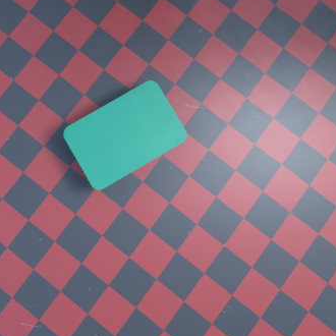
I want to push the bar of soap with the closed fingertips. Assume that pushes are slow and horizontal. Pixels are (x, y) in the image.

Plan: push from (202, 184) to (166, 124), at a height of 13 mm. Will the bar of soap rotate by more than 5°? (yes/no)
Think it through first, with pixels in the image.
In the image, it goes mostly up.
The center of mass is at (123, 135).
The push's line passes right of the center of mass.
Pushing up, right of the center of mass, turns it counterclockwise.
Answer: yes
